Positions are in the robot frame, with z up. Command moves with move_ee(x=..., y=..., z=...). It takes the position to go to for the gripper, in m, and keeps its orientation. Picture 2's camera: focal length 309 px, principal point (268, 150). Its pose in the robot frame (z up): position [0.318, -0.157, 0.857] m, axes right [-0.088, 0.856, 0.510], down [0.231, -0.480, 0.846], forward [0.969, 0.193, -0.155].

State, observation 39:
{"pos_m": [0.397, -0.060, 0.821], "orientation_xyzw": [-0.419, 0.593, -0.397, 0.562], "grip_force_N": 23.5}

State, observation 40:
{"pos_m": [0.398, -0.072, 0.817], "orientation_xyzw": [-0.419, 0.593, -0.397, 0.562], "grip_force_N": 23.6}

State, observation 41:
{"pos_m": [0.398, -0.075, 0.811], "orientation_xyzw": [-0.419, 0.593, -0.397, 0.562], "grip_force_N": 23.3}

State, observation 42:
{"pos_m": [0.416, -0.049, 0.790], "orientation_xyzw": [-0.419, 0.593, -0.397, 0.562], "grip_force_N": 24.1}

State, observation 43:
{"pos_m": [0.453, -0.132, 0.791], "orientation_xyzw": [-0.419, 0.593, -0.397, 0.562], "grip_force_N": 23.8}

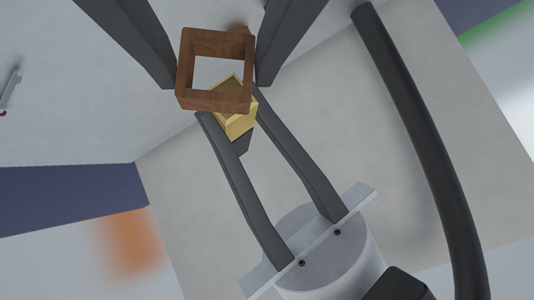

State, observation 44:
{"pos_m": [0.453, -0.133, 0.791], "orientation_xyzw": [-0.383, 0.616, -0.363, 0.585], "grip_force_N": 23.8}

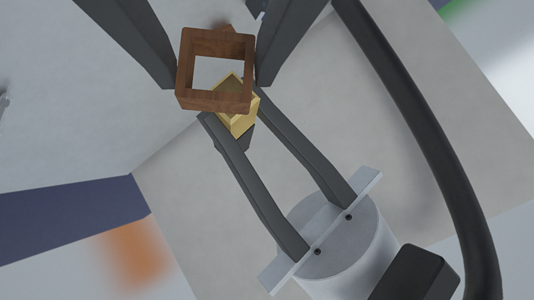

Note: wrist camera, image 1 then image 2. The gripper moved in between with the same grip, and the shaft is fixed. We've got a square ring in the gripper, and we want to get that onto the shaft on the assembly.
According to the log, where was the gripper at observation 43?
[0.453, -0.132, 0.791]
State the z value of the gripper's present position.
0.791
